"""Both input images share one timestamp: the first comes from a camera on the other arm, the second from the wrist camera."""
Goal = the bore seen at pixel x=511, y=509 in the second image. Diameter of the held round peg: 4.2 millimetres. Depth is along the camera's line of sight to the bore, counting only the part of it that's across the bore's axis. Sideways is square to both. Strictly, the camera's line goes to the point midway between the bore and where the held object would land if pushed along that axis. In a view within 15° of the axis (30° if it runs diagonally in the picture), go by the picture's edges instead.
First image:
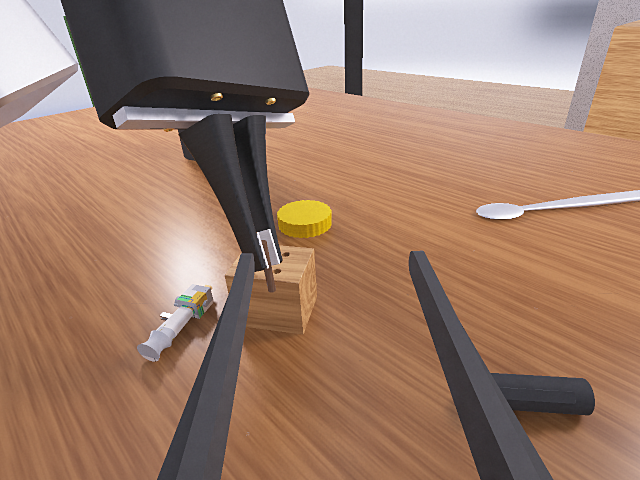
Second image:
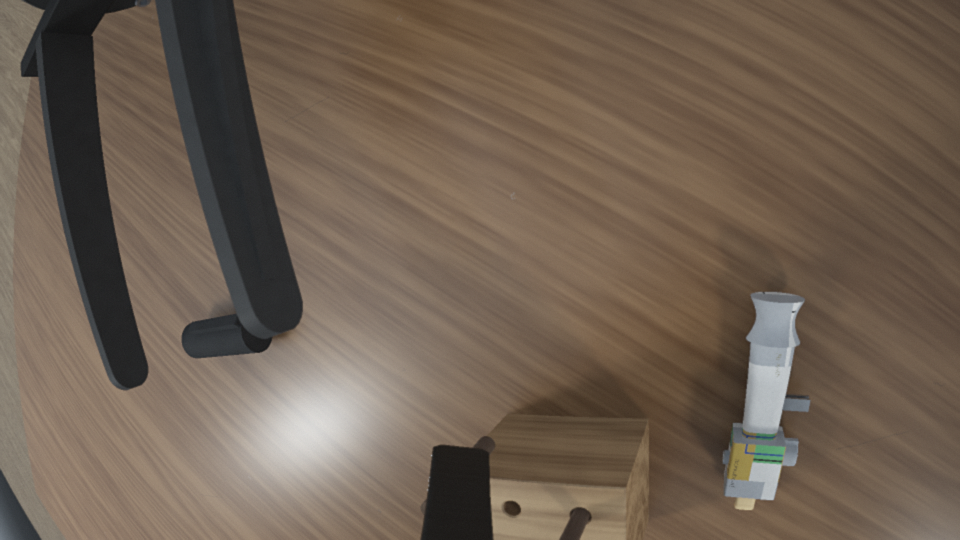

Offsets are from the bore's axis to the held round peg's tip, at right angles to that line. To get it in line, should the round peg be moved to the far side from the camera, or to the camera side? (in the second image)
To the far side from the camera, 12.4 mm.
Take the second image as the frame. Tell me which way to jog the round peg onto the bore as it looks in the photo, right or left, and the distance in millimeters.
Right, 14.3 millimeters
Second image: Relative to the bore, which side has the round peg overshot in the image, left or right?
Left
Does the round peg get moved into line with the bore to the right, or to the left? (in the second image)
right
